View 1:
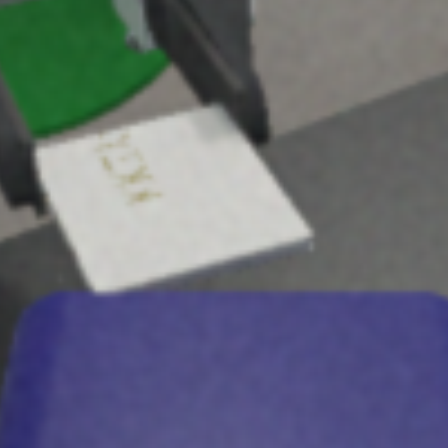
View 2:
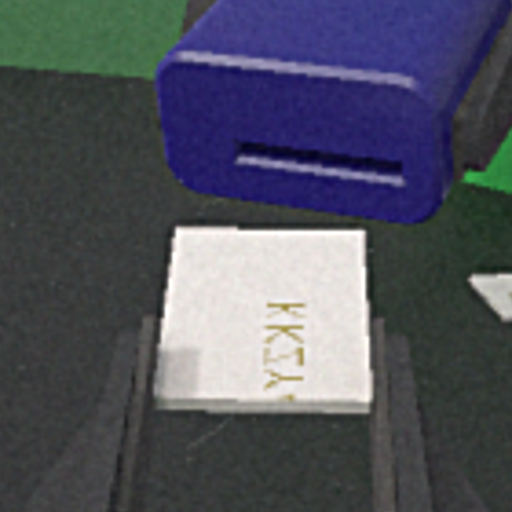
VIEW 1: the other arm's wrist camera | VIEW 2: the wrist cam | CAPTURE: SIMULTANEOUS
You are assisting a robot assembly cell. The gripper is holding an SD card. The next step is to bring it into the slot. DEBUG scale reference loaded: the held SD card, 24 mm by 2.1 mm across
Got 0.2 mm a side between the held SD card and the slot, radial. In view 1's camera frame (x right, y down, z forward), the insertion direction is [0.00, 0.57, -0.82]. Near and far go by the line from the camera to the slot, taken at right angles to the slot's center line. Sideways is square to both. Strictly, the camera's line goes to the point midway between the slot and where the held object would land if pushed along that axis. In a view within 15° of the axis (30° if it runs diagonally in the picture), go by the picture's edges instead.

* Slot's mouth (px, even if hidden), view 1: (211, 410)
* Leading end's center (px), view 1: (207, 272)
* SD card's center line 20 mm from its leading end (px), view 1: (154, 182)
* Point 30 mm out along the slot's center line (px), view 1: (221, 238)
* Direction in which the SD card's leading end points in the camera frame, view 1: [0.34, 0.52, -0.78]
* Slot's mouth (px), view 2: (317, 162)
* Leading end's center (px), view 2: (269, 235)
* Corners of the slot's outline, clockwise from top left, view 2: (237, 143), (400, 165), (400, 180), (239, 158)
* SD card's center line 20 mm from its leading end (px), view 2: (265, 335)
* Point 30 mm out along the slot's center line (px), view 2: (235, 284)
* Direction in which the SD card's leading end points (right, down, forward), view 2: [0.02, -0.57, 0.82]
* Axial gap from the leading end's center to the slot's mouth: 21.0 mm
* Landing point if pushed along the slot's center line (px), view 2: (324, 153)
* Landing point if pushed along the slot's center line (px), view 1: (198, 397)
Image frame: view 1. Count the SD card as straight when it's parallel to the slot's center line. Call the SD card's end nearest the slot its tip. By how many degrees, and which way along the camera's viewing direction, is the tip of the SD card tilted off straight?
3° toward the camera
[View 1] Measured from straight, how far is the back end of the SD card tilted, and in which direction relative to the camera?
3°, away from the camera
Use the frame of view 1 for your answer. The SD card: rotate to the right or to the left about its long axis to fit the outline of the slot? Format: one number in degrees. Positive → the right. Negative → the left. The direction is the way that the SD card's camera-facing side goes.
5
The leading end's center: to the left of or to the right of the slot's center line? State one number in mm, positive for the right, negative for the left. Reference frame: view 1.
-1.2
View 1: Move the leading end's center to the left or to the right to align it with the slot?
Right
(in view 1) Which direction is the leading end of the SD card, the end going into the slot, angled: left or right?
right
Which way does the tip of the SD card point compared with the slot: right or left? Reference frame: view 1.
Right
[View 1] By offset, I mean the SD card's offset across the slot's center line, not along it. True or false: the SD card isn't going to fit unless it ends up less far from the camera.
False
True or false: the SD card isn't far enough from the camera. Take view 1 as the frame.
True
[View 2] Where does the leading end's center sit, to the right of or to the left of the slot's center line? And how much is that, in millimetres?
0.1 mm right
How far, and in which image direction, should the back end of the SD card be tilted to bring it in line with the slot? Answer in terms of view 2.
18° to the left
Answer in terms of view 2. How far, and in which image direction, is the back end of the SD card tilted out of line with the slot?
18° to the right
